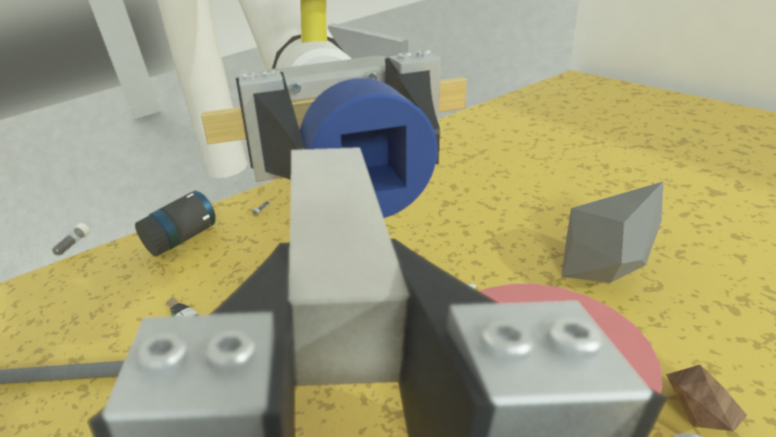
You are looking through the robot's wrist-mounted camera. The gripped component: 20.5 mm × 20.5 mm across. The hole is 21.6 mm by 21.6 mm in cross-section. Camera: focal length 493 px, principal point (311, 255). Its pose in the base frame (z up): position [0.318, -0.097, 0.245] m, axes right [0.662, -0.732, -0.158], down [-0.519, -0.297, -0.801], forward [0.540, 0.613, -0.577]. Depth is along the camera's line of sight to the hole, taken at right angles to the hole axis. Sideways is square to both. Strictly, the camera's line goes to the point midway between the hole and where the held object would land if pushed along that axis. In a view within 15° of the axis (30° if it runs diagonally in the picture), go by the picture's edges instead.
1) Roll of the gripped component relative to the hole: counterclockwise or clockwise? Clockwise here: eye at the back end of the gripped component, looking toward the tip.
Clockwise
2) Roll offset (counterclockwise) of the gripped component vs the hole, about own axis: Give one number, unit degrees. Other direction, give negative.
-4
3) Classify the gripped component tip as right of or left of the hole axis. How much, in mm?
Left, 16 mm
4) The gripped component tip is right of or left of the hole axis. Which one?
Left
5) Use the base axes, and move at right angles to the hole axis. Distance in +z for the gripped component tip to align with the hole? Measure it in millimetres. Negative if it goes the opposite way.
-1
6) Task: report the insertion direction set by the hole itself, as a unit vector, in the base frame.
[0.63, 0.77, -0.07]
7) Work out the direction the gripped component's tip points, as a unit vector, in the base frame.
[0.71, 0.70, -0.07]
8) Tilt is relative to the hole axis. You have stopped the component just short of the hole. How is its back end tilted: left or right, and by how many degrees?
Left, 6°
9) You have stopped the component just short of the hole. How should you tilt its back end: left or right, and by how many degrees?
Right, 6°
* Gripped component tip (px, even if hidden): (326, 180)
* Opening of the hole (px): (374, 161)
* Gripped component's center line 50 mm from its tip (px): (337, 265)
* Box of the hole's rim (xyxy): [340, 125, 406, 196]
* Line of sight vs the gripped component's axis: 23 deg
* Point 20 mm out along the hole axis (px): (391, 184)
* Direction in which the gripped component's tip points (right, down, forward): [-0.03, -0.52, 0.85]
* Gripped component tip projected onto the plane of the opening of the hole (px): (321, 170)
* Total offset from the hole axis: 18 mm
